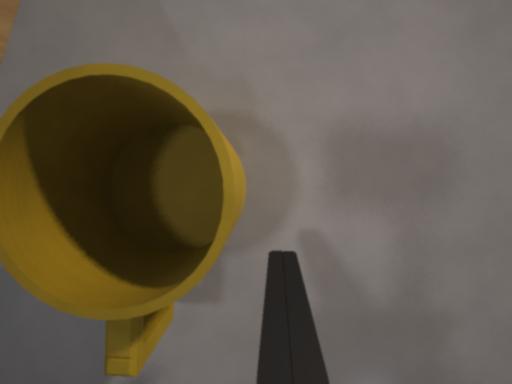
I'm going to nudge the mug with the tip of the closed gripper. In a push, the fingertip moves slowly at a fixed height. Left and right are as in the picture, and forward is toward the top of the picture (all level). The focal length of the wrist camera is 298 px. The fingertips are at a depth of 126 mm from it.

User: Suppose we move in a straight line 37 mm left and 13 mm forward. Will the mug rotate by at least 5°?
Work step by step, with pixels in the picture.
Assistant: The push goes from (281, 254) to (194, 224).
In the picture, it goes mostly left.
The center of mass is at (156, 202). Projected to the push's height, it's at (144, 204).
The push's line passes through the center of mass.
Pushing left, through the center of mass, slides it with almost no turn.
Answer: No.
